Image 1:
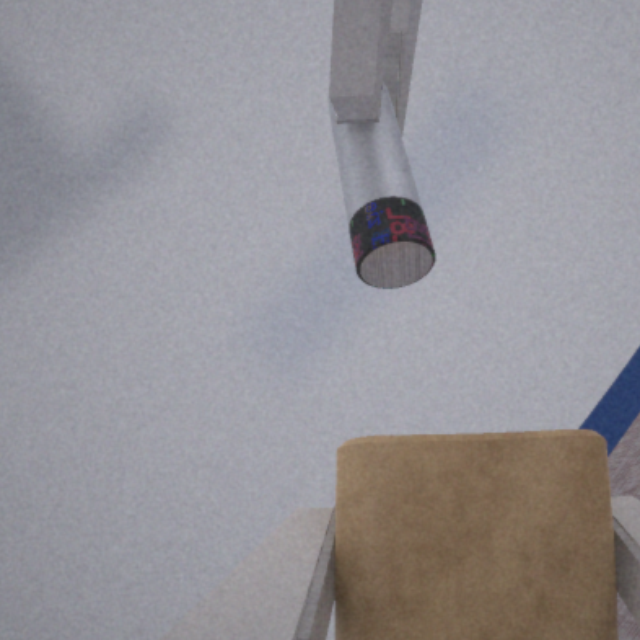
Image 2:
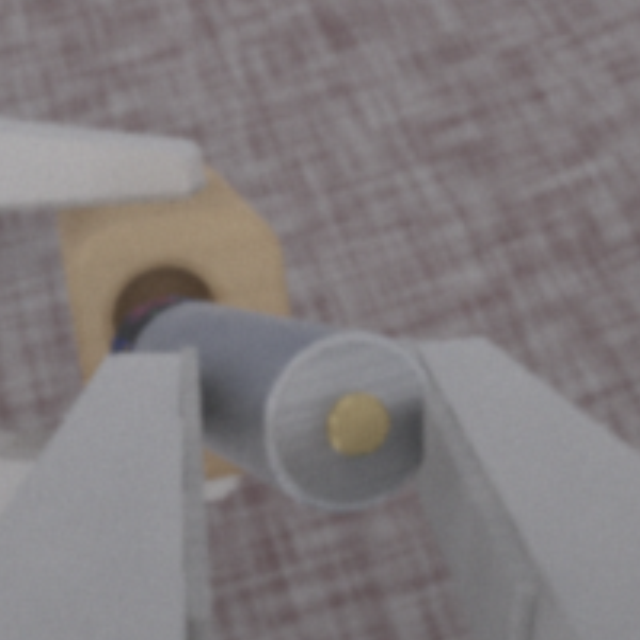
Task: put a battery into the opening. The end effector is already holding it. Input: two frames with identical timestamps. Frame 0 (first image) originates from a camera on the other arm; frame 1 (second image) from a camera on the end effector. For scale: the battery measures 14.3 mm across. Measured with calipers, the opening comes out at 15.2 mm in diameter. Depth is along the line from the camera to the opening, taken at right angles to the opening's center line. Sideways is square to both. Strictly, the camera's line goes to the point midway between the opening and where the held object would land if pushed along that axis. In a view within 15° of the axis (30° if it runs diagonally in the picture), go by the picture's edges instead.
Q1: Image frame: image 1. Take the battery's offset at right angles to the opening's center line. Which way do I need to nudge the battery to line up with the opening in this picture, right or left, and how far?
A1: Right, 5 mm
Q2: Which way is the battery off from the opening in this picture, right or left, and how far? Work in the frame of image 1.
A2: Left, 5 mm
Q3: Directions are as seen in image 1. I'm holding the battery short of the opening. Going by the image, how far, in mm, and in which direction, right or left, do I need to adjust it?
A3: 5 mm, right
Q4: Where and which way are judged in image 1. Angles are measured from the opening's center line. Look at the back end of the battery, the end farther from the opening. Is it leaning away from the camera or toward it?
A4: Away
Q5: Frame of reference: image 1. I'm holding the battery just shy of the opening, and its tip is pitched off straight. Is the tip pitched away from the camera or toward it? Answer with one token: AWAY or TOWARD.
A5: TOWARD
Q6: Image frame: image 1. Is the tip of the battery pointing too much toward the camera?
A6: Yes
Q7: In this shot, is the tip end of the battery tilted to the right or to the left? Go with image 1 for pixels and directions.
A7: It's tilted to the right.
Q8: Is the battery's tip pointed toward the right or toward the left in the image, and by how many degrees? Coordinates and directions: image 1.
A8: Toward the right, 10°
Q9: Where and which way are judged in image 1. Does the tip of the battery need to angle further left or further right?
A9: Further left
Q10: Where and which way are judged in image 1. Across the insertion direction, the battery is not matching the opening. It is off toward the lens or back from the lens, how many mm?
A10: Toward the lens, 3 mm.
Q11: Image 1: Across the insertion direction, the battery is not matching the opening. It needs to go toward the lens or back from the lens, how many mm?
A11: Back from the lens, 3 mm.
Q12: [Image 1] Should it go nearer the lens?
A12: No
